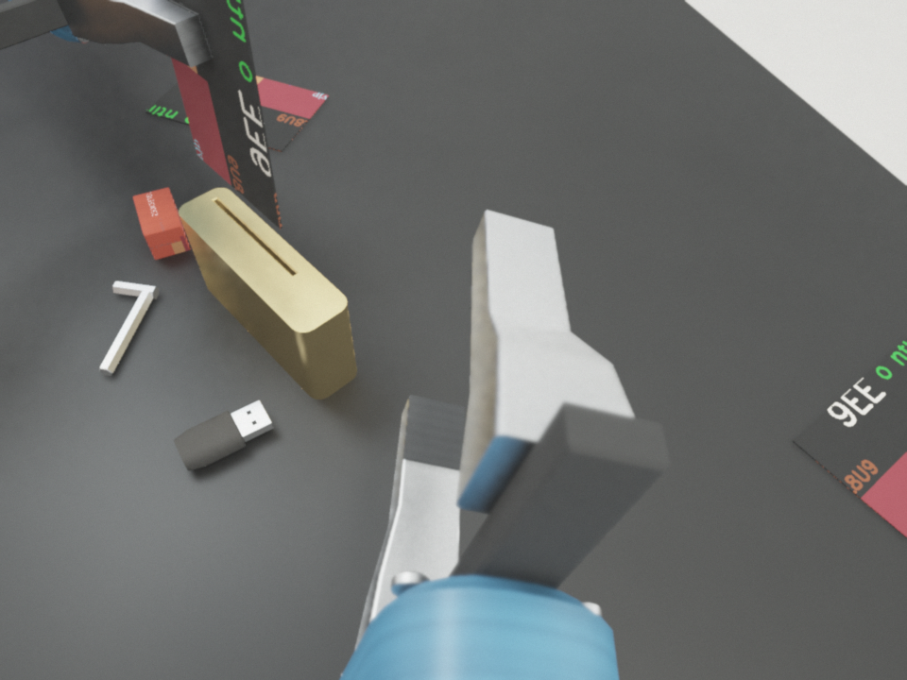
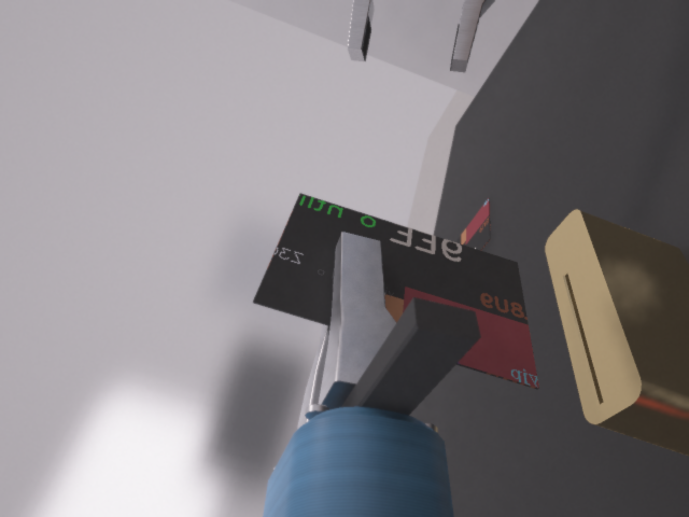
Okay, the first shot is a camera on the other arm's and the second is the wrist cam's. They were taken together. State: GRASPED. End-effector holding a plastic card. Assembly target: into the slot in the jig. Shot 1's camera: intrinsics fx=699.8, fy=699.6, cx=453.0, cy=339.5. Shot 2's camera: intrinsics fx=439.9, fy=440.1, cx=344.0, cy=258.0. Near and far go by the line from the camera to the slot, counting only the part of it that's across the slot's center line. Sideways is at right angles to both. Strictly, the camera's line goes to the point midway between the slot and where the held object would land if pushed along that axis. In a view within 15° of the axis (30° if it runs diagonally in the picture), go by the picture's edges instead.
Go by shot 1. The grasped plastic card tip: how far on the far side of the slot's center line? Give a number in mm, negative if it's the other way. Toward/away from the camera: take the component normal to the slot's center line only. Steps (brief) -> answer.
Shot 1: leading end at [238, 190], slot at [253, 234]
Shot 2: leading end at [526, 317], slot at [580, 329]
Let g be the gap along the axis, d the offset away from shot 1's camera, and s the offset to the right in shot 1
s ≈ -0.9 mm
In shot 1 it looks 16.8 mm out along the axis: 0.73 g + 0.69 d = 16.8
In shot 2 it looks 15.9 mm out along the axis: 0.83 g - 0.23 d + 0.51 s = 15.9
Solving: g = 20.5 mm, d = 2.7 mm
So: 2.7
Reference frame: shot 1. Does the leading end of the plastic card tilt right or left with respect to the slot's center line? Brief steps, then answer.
Leading end at [238, 190]
50 mm back along its center line: [209, 65]
If it were straight, that would be at [203, 68]
The difference has a component of 7.1 px right
At about 3.3 px/mm, that's 7.1 / 3.3 = 2.2 mm
Its rear end leans asin(2.2 / 50) = 3° that way, so its leading end points left
So: left
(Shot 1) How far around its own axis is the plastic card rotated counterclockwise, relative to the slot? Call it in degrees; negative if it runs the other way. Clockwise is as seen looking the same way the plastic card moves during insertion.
1
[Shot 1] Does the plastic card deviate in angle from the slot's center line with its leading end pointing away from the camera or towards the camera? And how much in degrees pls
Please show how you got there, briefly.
If it were straight, the plastic card would be seen about 50° from end-on
It's seen about 51° from end-on
Its rear end leans 51 - 50 = 1° away from the camera, so its leading end points towards the camera
So: 1° towards
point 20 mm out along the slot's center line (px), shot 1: [242, 195]
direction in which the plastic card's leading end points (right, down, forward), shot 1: [-0.06, 0.62, 0.78]
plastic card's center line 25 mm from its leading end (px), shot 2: [456, 295]
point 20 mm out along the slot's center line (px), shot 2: [527, 311]
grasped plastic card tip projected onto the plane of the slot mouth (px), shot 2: [581, 336]
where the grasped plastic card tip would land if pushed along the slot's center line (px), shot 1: [249, 230]
